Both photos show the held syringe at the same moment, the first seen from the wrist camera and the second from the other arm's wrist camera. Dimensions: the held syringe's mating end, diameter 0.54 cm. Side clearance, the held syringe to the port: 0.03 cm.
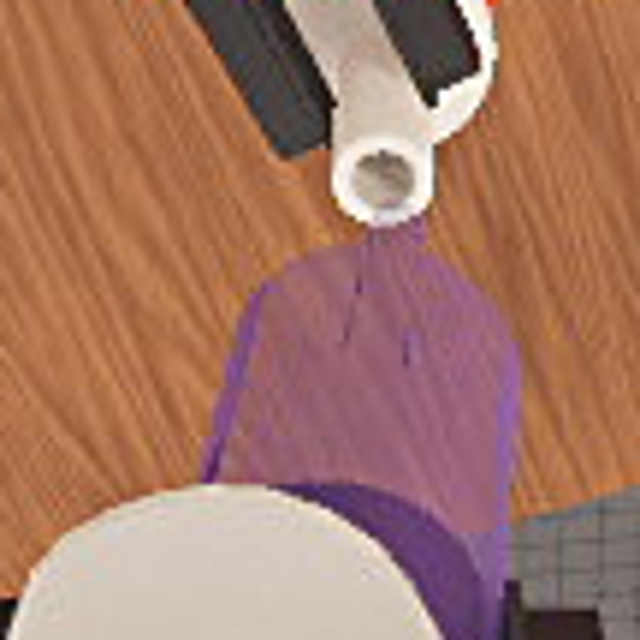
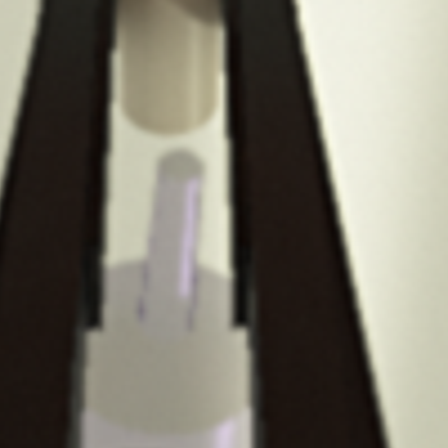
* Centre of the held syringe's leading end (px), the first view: [396, 222]
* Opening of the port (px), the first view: [383, 180]
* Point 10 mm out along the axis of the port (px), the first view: [383, 234]
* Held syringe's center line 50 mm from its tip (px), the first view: [340, 568]
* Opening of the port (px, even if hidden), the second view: [168, 100]
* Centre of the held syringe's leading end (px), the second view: [181, 164]
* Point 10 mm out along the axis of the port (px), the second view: [168, 178]
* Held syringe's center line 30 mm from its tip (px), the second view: [160, 381]
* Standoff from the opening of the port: 8.4 mm
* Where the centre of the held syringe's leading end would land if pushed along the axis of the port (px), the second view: [181, 98]
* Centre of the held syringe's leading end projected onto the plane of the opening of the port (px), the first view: [395, 177]

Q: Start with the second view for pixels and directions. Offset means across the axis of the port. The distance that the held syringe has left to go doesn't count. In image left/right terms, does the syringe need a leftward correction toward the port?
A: Yes

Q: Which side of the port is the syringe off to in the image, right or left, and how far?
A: Right, 1.2 mm

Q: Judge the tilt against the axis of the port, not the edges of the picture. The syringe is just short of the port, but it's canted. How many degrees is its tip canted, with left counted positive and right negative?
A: -4°
